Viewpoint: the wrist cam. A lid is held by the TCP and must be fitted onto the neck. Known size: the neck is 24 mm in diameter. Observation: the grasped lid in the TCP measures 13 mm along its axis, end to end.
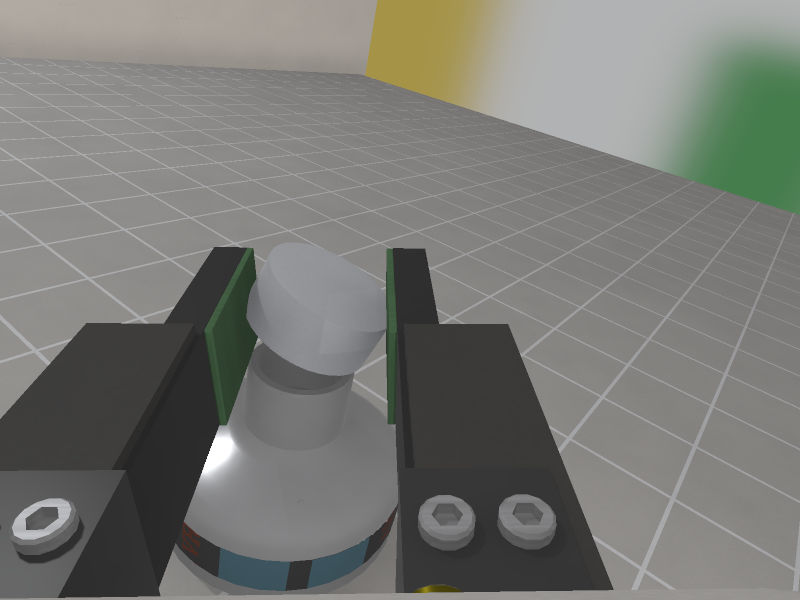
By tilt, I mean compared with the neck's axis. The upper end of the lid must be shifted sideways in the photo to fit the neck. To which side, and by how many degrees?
Left, 19°
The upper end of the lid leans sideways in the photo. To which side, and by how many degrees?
Right, 19°
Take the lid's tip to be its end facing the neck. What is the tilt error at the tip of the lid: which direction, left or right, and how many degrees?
Left, 19°
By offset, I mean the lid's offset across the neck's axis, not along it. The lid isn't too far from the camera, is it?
Yes, it is.
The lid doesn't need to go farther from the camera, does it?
No, it doesn't.
